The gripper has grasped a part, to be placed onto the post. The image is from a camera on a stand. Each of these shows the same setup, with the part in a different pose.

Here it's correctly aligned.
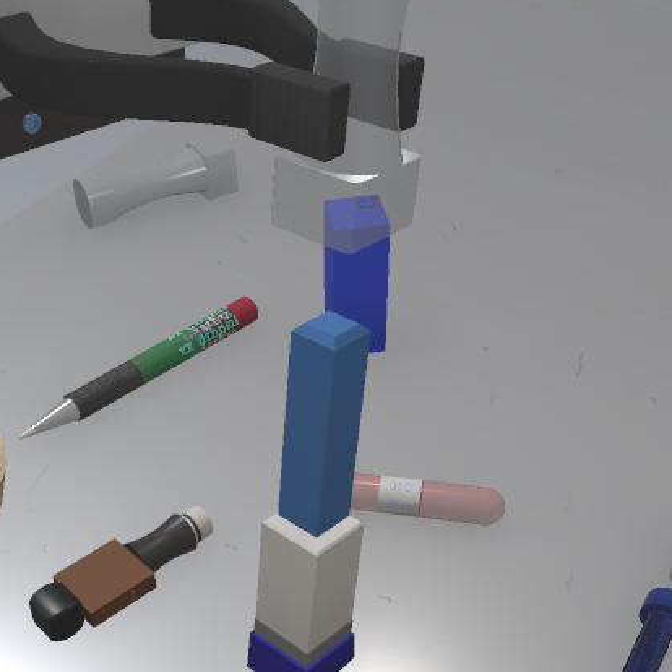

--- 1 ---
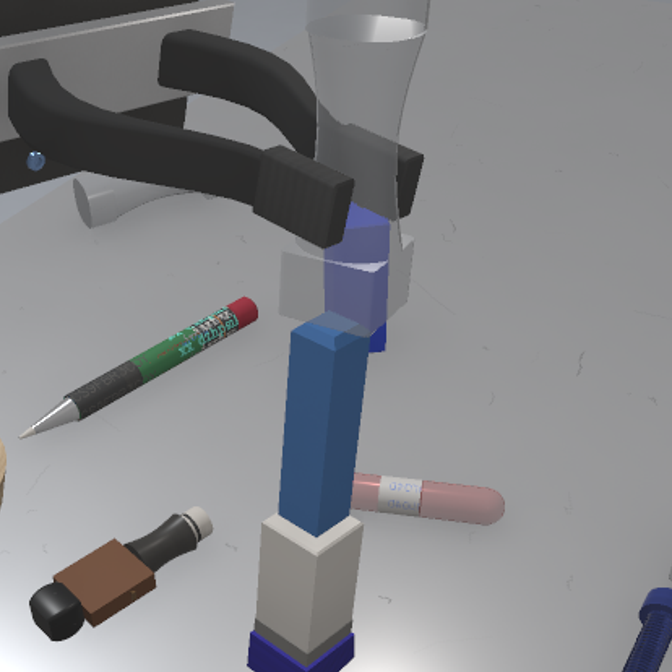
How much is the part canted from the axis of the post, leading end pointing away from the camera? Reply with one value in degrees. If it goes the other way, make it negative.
-2
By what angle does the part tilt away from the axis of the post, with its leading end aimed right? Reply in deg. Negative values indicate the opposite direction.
1
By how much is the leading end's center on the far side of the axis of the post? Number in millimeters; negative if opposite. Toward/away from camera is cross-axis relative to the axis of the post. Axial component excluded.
-0.4
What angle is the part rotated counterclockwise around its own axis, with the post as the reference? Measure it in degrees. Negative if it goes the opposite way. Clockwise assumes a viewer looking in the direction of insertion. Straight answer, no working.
13
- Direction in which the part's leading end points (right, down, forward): [0.02, 0.84, 0.54]

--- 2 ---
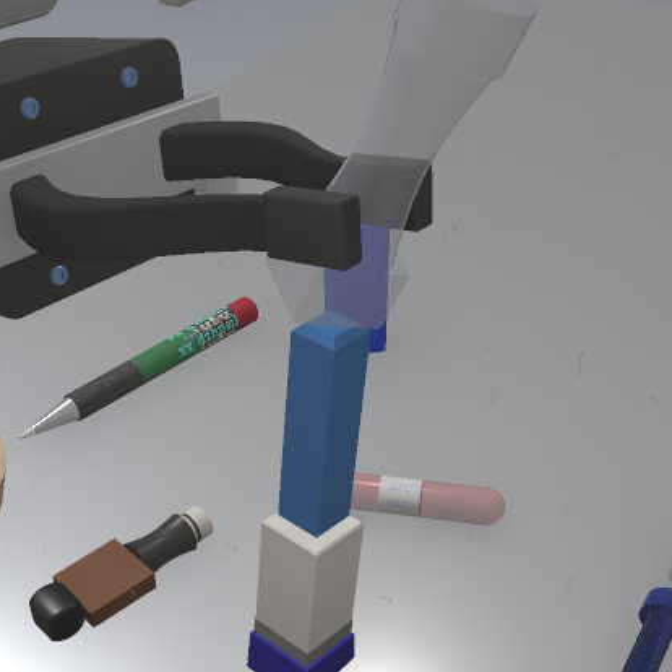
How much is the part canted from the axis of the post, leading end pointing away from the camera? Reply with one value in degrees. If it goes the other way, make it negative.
6
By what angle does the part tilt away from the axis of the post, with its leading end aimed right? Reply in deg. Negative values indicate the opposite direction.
-18
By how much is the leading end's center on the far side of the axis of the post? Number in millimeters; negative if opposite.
0.9
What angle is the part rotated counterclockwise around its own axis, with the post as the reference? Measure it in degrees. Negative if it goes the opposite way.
-28
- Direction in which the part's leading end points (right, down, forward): [-0.29, 0.68, 0.67]

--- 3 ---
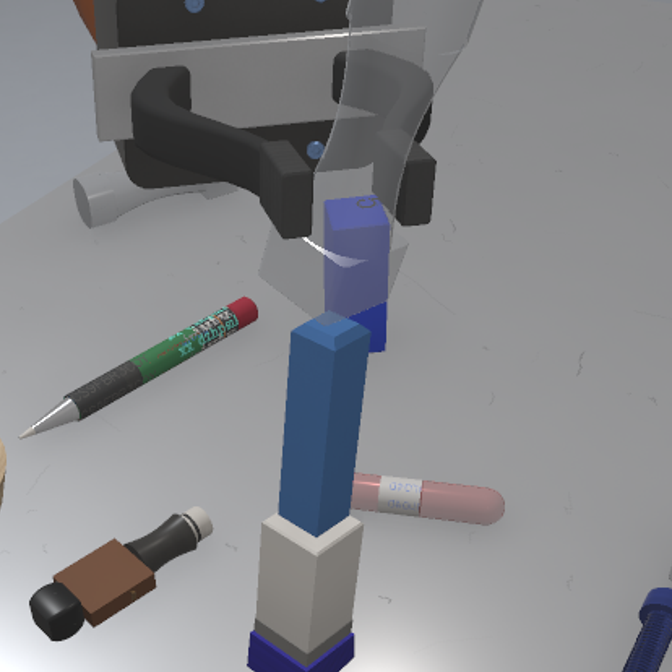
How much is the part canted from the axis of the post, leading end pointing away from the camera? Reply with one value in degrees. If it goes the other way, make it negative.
6
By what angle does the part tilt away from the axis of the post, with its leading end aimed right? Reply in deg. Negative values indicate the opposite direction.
-11
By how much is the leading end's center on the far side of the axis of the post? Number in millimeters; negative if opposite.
3.0
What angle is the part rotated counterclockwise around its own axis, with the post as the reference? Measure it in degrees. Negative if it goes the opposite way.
-3
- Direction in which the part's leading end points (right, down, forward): [-0.16, 0.73, 0.67]

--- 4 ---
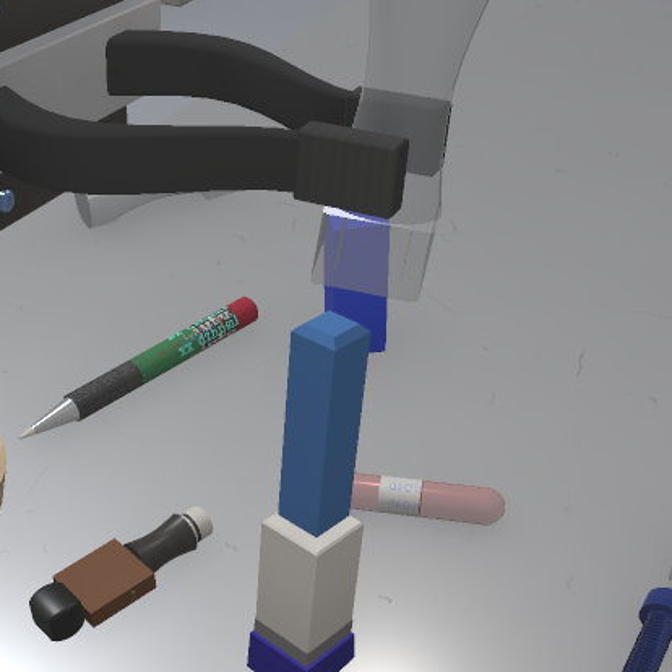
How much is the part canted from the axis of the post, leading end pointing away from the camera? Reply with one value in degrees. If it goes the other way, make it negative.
-1
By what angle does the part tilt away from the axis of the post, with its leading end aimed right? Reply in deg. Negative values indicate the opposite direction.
-5
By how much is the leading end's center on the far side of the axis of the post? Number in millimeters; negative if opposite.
-8.5
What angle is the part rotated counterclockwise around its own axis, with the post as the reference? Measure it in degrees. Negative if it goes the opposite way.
32
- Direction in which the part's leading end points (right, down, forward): [-0.09, 0.82, 0.57]
